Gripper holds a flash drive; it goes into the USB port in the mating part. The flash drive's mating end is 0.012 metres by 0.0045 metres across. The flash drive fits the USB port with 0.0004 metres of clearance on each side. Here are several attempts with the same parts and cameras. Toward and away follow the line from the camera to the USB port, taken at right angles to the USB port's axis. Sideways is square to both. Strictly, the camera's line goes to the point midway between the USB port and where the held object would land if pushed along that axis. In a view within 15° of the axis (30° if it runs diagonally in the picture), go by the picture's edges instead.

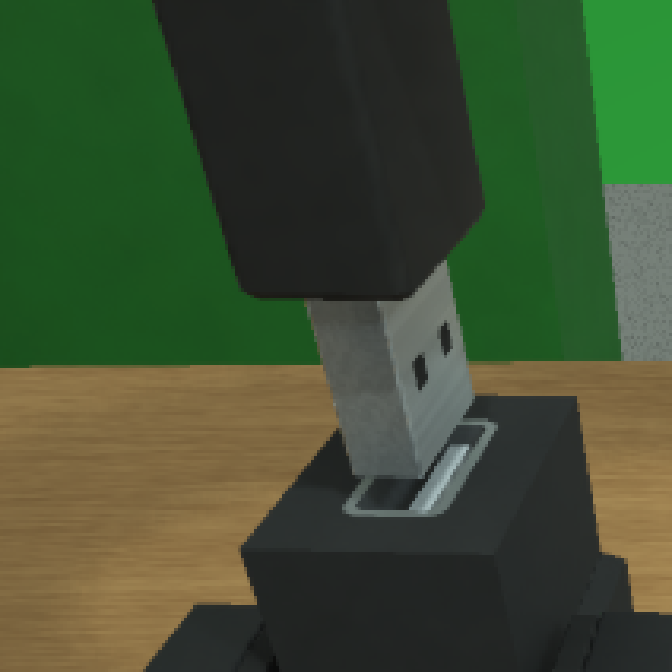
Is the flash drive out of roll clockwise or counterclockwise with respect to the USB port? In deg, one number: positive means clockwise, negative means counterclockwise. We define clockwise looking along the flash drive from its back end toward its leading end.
0
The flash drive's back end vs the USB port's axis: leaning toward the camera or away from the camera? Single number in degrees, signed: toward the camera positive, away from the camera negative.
0
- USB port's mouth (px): (424, 465)

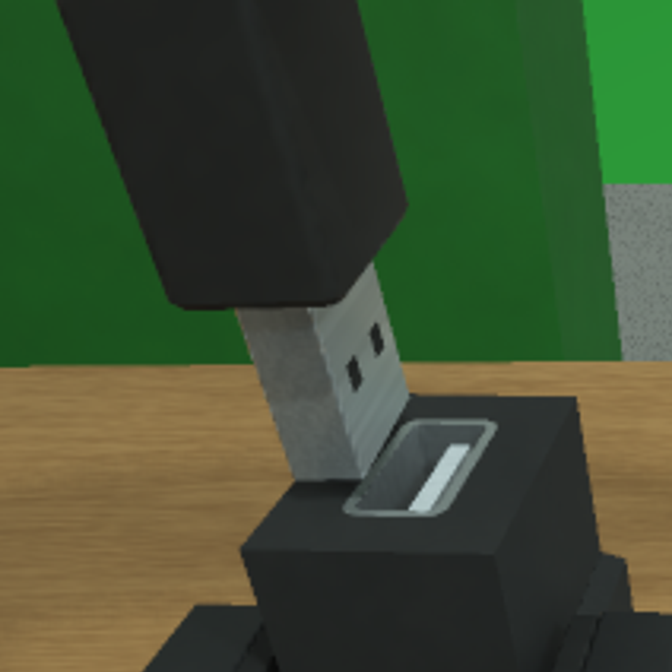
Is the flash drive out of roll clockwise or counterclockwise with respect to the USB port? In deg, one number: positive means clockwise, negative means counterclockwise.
-3
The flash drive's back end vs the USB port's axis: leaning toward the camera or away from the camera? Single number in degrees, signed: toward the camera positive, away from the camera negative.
1
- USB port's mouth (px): (424, 465)

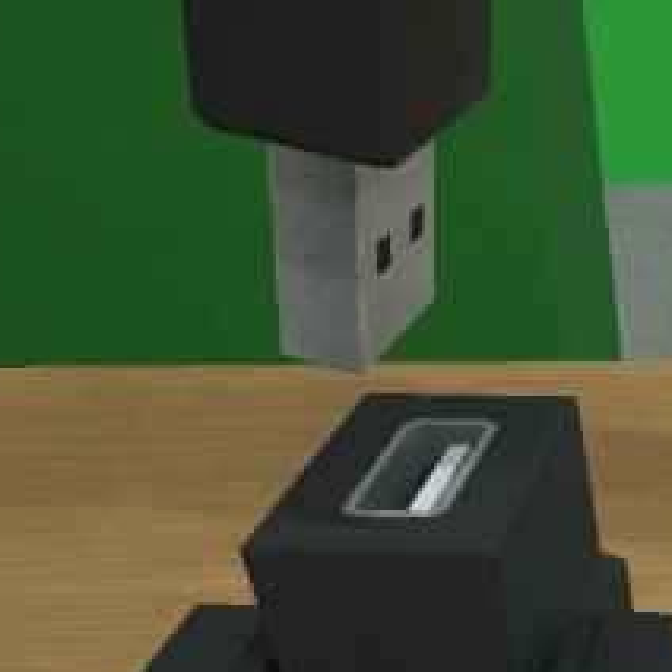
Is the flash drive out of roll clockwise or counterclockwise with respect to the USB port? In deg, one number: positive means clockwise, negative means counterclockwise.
1
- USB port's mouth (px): (424, 465)

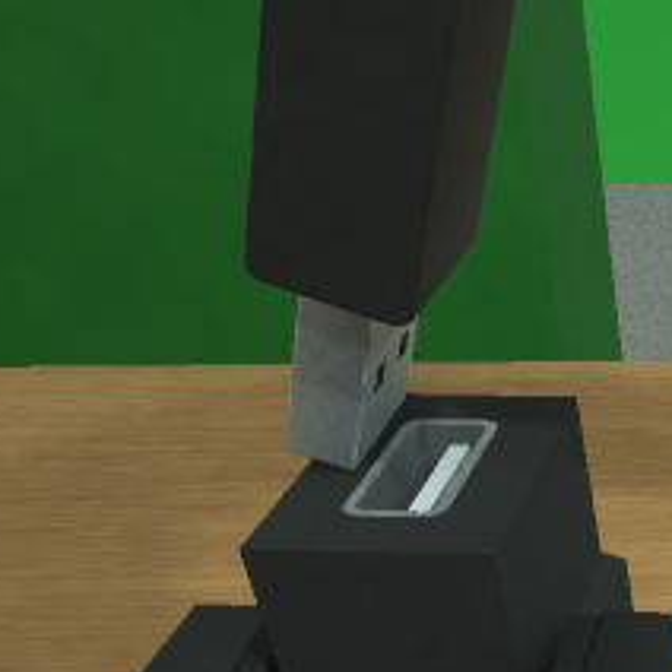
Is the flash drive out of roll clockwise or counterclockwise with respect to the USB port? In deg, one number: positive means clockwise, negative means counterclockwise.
-1
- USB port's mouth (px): (424, 465)

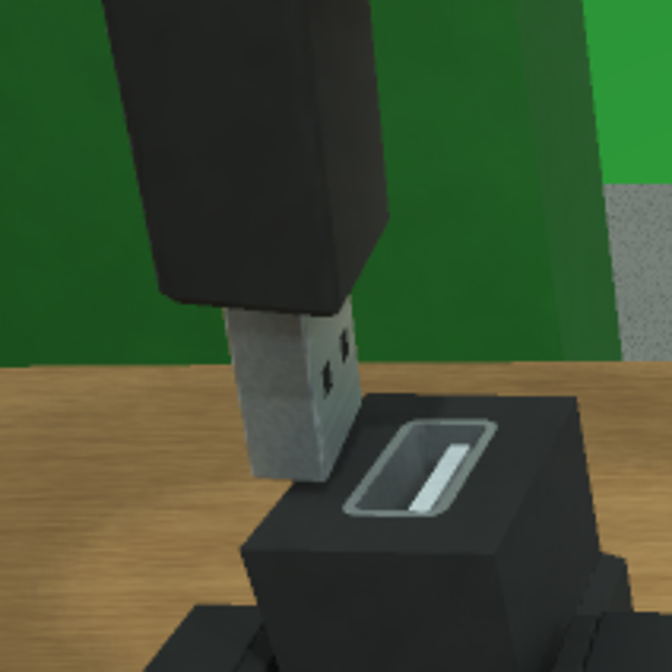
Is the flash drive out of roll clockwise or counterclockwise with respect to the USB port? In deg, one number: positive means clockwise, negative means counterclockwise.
-8
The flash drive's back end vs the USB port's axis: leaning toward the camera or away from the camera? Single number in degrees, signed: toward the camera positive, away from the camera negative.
3
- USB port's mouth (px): (424, 465)

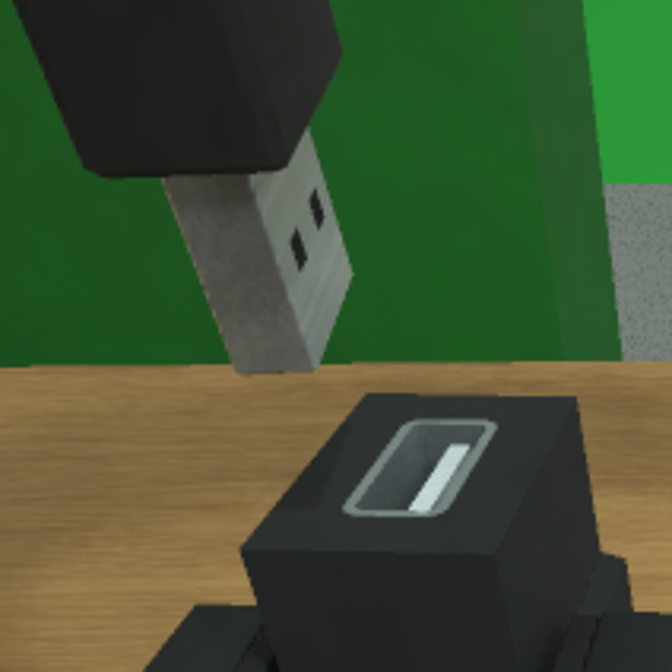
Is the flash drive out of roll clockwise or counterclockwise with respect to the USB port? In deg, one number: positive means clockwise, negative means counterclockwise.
-8
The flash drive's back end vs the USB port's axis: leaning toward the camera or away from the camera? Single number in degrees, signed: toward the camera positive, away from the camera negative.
6
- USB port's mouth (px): (424, 465)

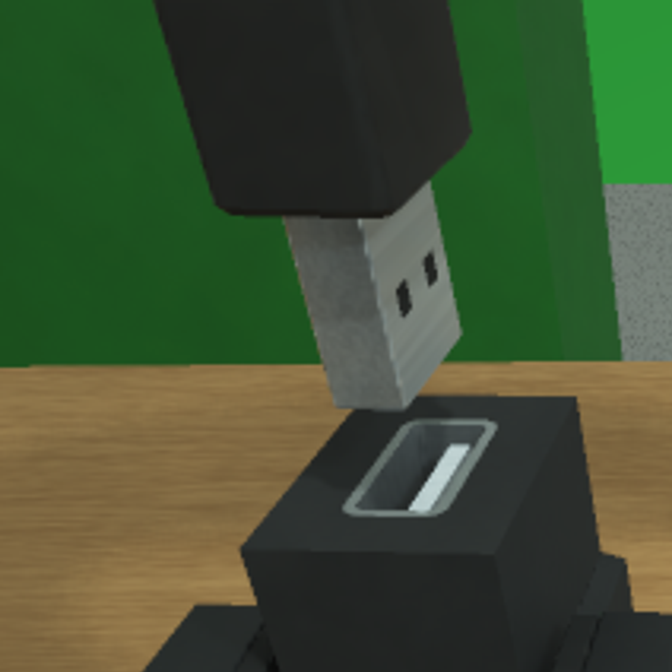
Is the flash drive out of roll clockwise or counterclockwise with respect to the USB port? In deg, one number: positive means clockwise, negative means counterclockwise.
0
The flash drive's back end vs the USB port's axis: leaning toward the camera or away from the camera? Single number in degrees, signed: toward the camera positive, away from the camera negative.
0
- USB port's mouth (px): (424, 465)

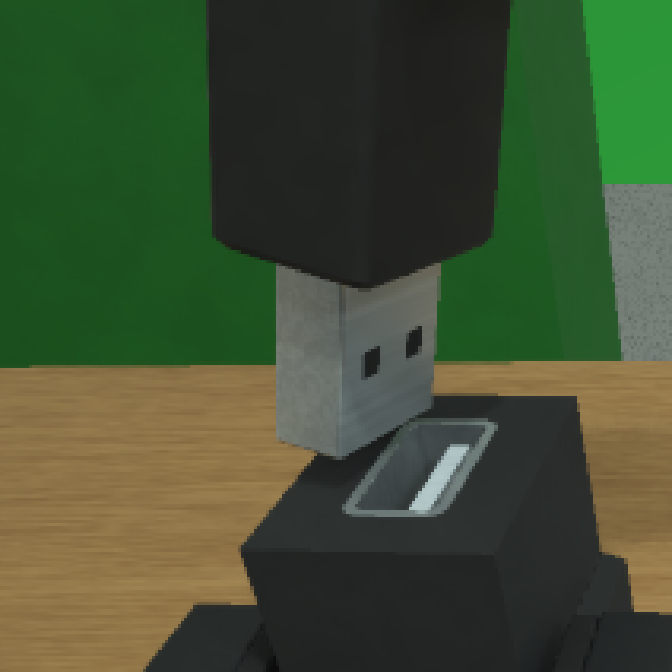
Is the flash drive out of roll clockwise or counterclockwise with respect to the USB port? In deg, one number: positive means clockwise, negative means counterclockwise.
11
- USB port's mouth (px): (424, 465)
